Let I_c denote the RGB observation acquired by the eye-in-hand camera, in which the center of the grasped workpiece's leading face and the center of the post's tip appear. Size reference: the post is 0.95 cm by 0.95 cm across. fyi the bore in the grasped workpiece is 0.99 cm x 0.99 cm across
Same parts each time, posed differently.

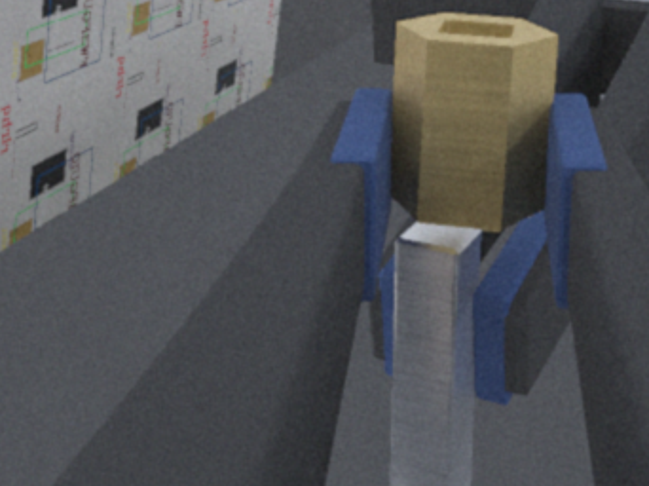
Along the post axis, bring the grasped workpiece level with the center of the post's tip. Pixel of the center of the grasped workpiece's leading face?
(464,234)

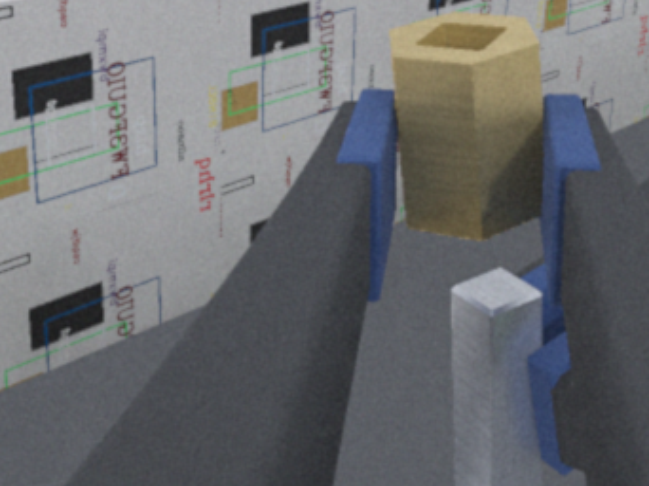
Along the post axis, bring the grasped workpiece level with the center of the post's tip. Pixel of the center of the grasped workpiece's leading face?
(473,281)

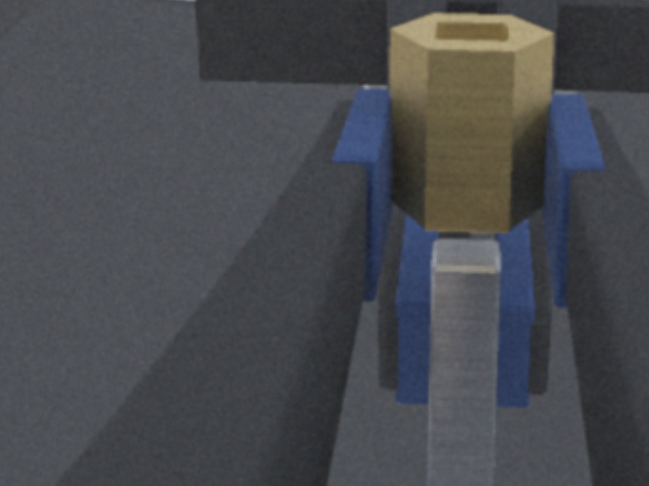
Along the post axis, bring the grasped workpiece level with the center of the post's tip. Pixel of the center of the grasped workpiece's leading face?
(466,252)

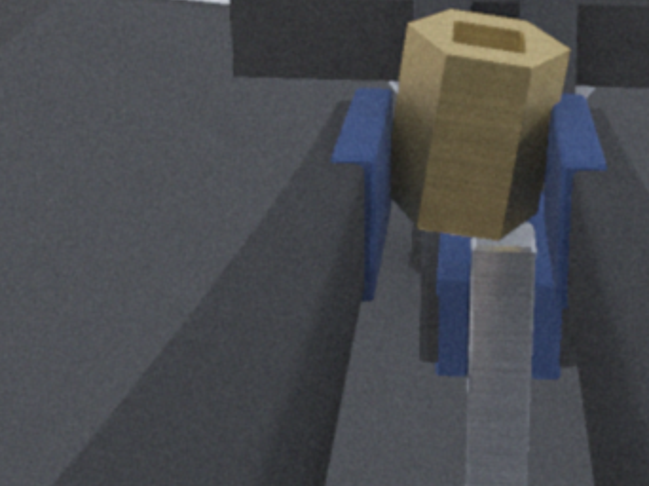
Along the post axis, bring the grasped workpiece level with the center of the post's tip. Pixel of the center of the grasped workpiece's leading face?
(458,267)

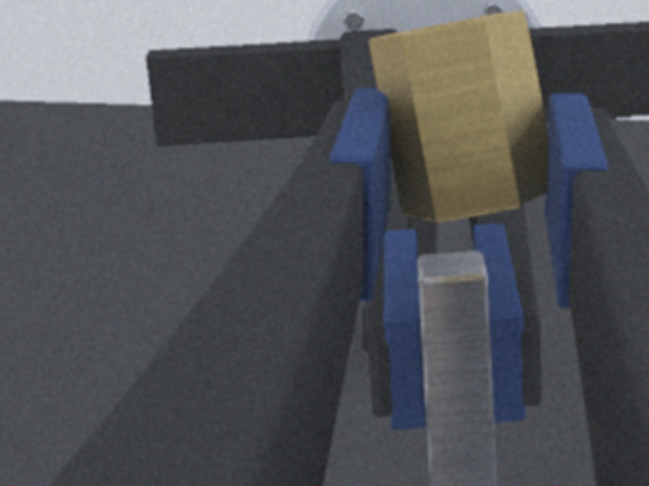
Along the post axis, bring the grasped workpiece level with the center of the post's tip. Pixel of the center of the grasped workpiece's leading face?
(483,268)

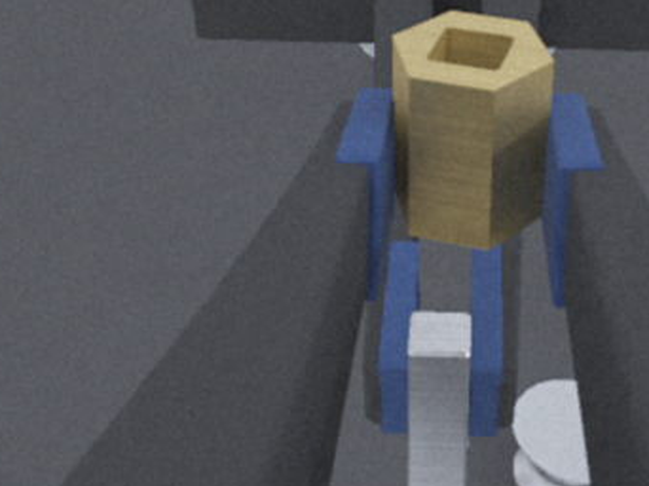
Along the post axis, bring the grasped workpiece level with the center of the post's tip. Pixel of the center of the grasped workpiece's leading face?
(463,356)

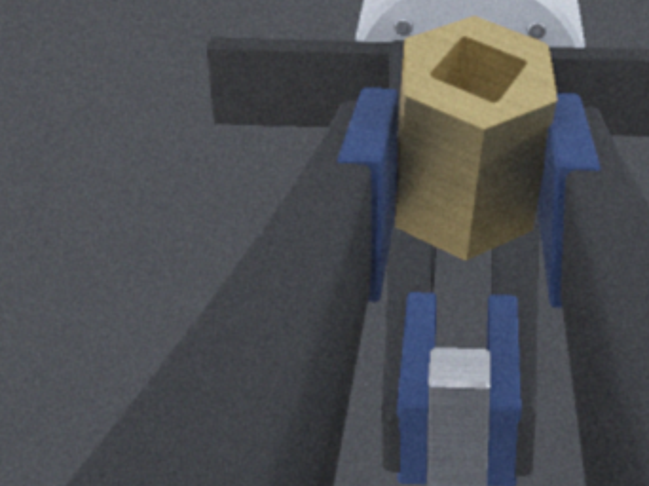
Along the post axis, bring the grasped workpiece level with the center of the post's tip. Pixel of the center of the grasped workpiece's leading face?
(457,399)
